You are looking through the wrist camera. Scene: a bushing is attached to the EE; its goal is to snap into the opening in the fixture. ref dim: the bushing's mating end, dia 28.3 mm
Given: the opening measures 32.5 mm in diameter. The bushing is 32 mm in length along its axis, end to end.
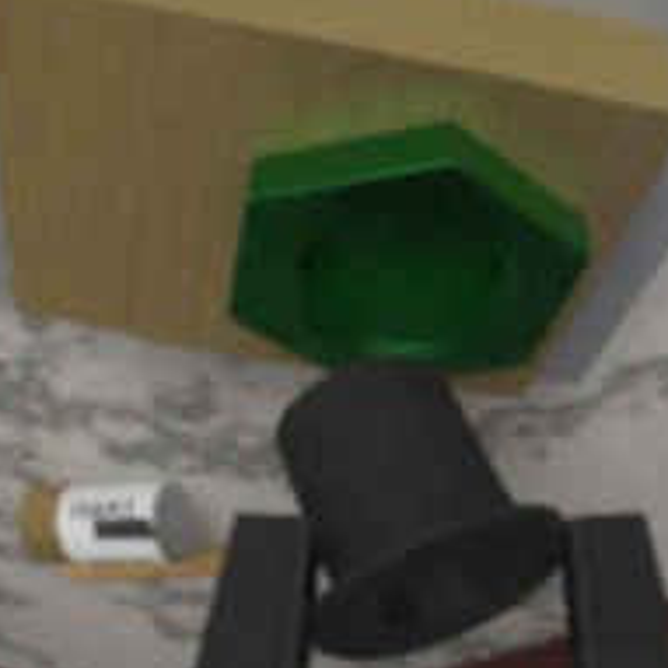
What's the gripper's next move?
Tilt the bushing's back end 23° to the left and 6° away from the viewer, pivoting on its leading end. Move the bushing 4.9 mm to the right and 13.1 mm toward the viewer. Then guide it straight in.
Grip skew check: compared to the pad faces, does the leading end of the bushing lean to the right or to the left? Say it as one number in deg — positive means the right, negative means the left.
-23
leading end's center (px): [362, 416]
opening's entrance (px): [400, 293]
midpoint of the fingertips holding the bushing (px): [440, 542]
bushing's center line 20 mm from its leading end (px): [412, 522]
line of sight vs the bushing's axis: 58°
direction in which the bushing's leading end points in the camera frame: [-0.40, -0.57, 0.72]
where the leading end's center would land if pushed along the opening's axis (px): [366, 340]
